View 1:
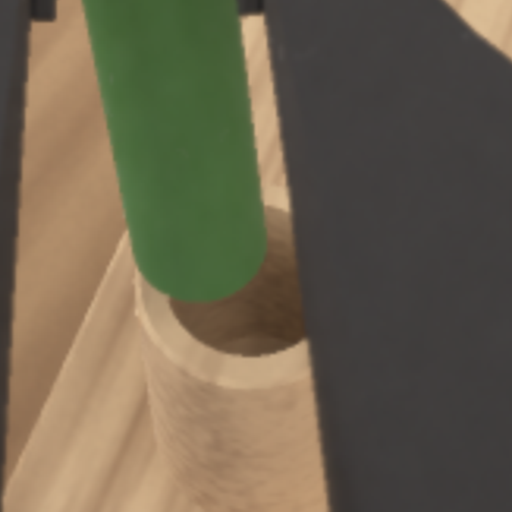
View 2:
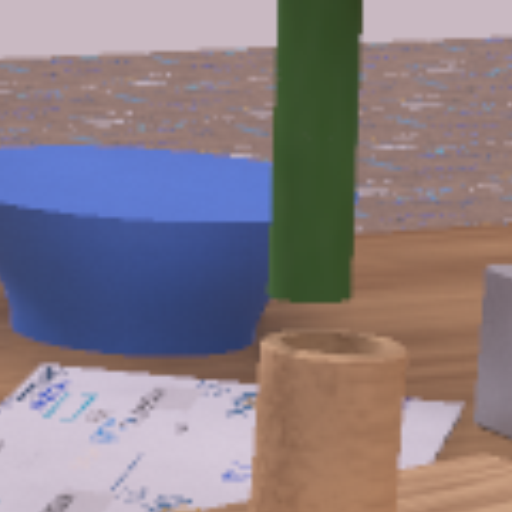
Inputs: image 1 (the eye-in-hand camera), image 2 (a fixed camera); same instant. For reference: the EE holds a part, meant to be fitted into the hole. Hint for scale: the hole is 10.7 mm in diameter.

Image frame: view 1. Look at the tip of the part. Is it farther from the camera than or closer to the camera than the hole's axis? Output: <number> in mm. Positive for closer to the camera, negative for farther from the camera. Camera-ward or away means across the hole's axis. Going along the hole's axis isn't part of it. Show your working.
View 1: tip at [199, 240], hole at [249, 278]
View 2: tip at [309, 295], hole at [334, 343]
Let g be the gap along the axis, d the offset away from view 1's camera, and s the offset to the right in view 1
s ≈ -2.9 mm
In view 1 it looks 2.4 mm out along the axis: 0.49 g + 0.87 d + 0.02 s = 2.4
In view 2 it looks 4.5 mm out along the axis: 0.98 g + 0.19 d - 0.04 s = 4.5
Solving: g = 4.4 mm, d = 0.3 mm
=> -0.3
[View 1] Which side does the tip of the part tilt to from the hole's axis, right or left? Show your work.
Tip at [199, 240]
20 mm back along its center line: [169, 53]
If it were straight, that would be at [180, 52]
The difference has a component of 11.6 px left
At about 18.08 px/mm, that's 11.6 / 18.08 = 0.6 mm
Its rear end leans asin(0.6 / 20) = 2° that way, so its tip points right
=> right
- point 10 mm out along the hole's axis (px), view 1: [243, 192]
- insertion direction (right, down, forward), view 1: [0.10, 0.67, 0.73]
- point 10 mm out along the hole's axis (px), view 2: [341, 244]
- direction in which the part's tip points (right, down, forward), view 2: [-0.04, 0.99, 0.14]
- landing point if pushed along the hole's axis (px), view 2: [306, 339]
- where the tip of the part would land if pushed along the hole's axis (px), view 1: [202, 277]
